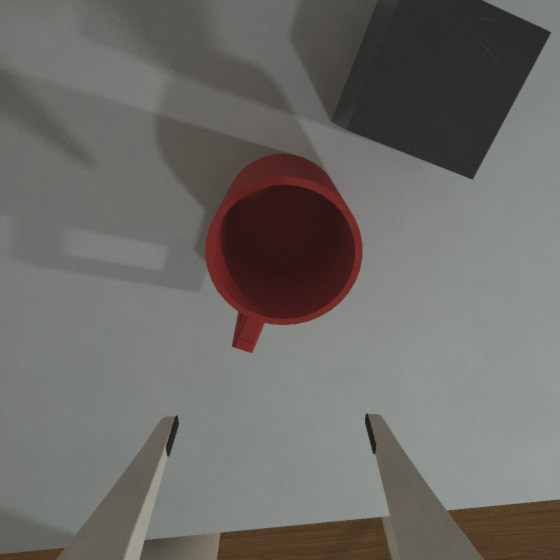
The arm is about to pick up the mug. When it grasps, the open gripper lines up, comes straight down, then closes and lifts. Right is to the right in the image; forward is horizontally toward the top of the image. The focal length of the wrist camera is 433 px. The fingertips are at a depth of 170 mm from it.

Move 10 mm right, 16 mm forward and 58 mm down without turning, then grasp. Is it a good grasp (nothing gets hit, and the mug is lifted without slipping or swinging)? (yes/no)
no
